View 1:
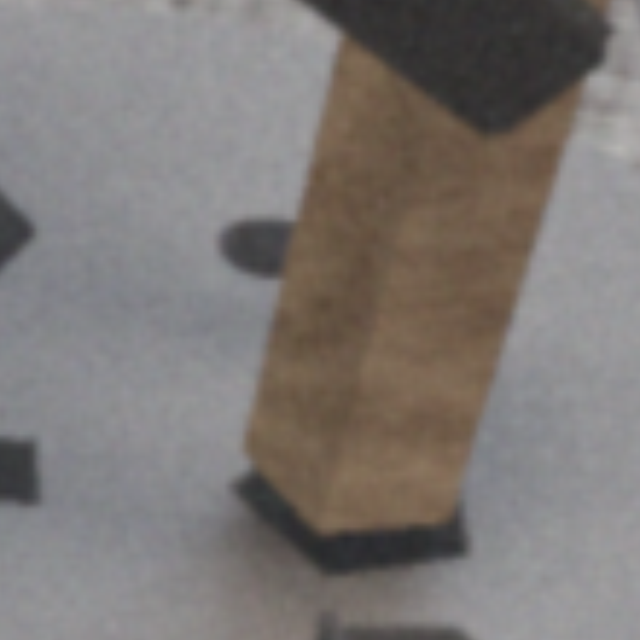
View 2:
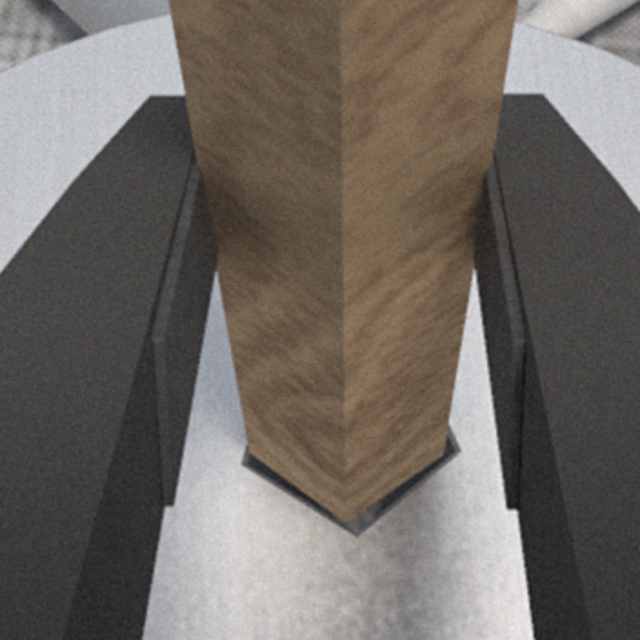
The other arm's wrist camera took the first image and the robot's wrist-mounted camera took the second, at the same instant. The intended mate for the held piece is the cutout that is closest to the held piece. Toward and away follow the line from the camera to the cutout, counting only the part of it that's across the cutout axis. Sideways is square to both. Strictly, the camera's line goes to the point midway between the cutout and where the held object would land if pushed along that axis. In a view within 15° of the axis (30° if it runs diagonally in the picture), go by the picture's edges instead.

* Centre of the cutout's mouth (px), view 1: (358, 497)
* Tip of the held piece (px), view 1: (351, 476)
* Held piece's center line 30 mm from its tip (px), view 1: (432, 183)
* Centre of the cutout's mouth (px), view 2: (348, 423)
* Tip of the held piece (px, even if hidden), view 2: (346, 426)
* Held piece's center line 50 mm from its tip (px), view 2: (344, 190)
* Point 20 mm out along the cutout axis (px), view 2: (348, 348)
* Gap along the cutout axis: 2.0 mm
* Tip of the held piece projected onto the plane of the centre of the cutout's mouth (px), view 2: (346, 433)
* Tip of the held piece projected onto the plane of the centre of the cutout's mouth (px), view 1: (346, 493)
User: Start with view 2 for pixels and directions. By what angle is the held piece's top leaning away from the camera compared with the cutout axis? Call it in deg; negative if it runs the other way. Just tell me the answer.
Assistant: 0.0
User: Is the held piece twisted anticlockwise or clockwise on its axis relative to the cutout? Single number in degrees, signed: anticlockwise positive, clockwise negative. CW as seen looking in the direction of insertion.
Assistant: -4.3
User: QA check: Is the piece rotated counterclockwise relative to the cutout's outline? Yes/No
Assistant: No
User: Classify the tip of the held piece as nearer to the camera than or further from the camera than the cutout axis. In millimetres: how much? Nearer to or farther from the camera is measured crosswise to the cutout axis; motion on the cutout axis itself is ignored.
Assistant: Nearer, 1.0 mm
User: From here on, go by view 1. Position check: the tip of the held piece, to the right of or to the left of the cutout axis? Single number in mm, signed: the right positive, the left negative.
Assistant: -1.0
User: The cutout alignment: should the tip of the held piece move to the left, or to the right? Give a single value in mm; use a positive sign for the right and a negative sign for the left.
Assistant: 1.0
